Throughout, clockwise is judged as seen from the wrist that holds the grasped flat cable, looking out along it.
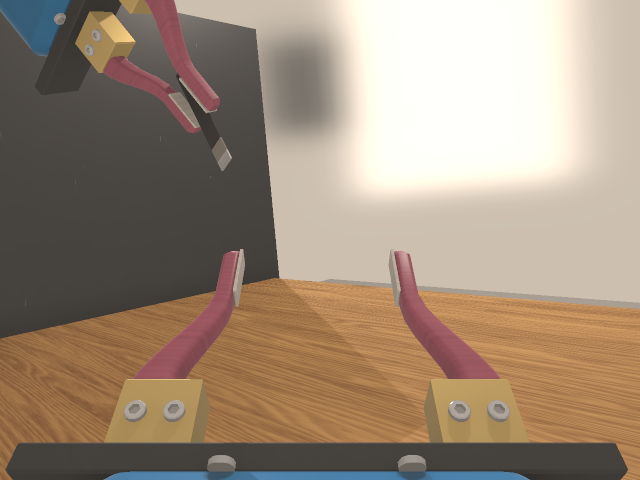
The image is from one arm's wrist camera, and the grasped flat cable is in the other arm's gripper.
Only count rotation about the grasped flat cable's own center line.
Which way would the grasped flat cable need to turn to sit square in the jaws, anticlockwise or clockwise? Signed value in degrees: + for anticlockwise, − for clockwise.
+7
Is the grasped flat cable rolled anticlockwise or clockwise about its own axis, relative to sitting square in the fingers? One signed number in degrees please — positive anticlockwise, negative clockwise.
-7
